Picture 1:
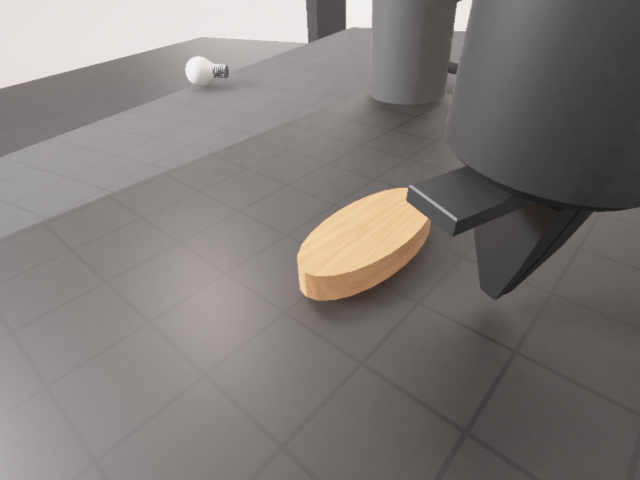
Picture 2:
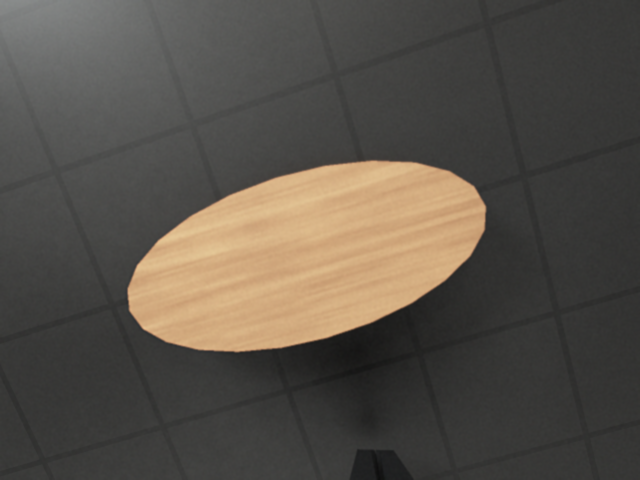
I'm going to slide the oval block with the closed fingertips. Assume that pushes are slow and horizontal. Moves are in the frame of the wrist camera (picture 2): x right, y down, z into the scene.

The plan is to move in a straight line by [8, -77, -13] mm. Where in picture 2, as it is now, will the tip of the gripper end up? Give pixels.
[411, 176]

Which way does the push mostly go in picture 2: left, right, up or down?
up

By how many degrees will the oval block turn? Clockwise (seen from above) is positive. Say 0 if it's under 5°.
-36

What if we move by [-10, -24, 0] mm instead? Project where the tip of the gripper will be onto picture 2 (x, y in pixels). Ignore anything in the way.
[338, 373]
